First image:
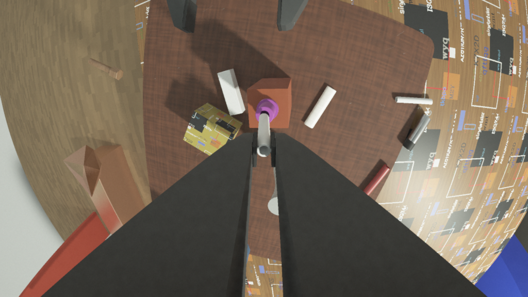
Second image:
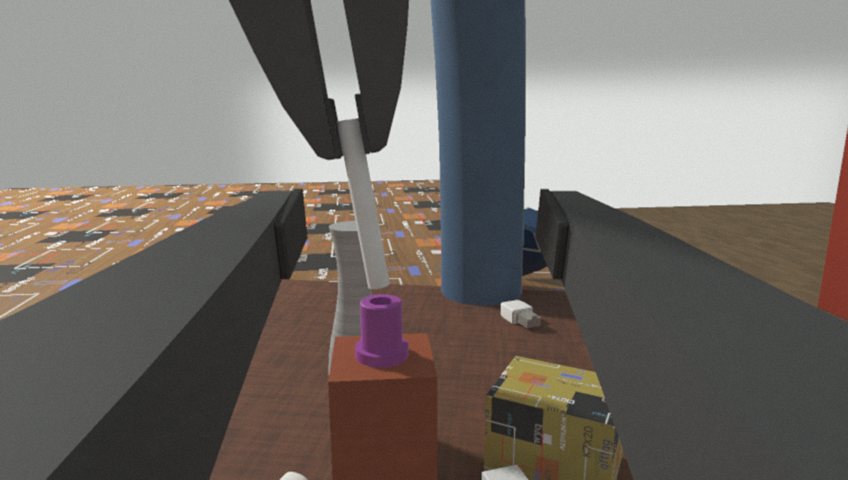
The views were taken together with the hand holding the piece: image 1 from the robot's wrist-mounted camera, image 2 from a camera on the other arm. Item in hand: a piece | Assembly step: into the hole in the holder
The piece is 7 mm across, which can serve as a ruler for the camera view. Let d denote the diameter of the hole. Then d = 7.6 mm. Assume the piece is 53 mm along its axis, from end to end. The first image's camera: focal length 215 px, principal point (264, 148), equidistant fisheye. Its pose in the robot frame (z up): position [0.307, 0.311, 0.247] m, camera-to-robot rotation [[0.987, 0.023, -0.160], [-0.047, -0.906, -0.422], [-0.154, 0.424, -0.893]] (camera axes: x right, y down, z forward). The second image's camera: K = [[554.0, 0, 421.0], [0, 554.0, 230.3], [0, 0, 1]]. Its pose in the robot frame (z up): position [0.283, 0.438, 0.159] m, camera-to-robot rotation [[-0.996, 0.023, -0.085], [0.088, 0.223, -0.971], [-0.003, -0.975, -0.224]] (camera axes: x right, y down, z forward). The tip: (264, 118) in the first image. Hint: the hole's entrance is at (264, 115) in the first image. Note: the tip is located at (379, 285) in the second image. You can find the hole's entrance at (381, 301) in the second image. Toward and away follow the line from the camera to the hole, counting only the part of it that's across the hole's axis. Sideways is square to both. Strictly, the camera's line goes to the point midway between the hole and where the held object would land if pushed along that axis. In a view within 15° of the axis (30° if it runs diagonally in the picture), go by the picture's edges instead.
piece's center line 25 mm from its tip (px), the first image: (264, 130)
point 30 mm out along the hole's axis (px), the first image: (256, 129)
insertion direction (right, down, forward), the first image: [0.15, -0.42, 0.89]
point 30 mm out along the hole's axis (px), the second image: (379, 210)
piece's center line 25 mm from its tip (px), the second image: (365, 210)
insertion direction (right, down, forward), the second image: [0.00, 0.97, 0.22]
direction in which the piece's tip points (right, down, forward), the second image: [0.16, 0.96, 0.23]
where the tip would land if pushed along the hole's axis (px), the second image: (379, 300)
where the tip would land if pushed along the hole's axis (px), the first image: (265, 115)
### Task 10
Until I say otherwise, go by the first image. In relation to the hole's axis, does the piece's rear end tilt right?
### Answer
yes
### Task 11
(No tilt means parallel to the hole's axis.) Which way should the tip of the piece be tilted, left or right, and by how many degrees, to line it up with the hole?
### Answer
Right, 8 degrees
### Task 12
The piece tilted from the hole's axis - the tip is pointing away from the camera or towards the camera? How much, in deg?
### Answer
4 degrees away
